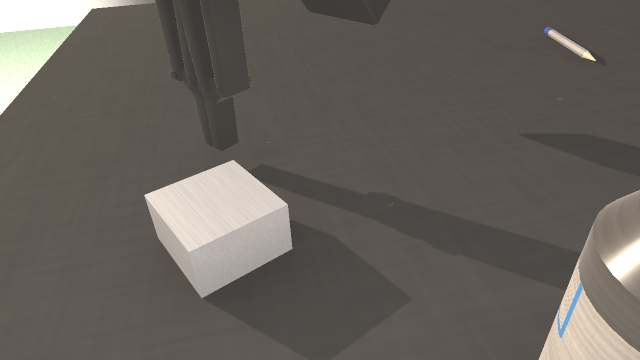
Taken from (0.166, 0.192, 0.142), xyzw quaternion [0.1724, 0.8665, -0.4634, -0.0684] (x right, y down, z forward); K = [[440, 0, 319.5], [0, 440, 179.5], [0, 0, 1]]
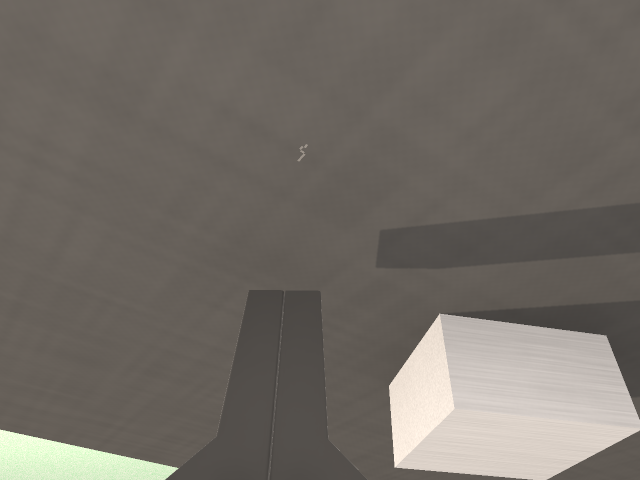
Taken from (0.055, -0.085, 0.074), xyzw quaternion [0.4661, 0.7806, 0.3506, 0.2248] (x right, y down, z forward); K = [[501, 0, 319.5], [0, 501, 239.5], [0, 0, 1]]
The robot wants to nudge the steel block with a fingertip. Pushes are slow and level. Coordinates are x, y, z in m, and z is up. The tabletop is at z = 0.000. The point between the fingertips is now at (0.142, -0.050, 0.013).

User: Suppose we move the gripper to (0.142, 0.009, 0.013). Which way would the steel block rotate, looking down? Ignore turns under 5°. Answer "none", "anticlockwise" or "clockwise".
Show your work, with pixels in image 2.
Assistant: The push goes from (286, 308) to (488, 370).
In image 2, it goes mostly right.
The center of mass is at (496, 404).
The push's line passes above the center of mass.
Pushing right, above the center of mass, turns it clockwise.
Answer: clockwise

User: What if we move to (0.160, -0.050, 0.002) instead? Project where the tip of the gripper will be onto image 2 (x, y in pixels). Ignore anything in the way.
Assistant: (260, 305)

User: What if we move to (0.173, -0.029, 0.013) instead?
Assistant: (307, 381)

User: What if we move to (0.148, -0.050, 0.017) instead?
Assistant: (272, 337)
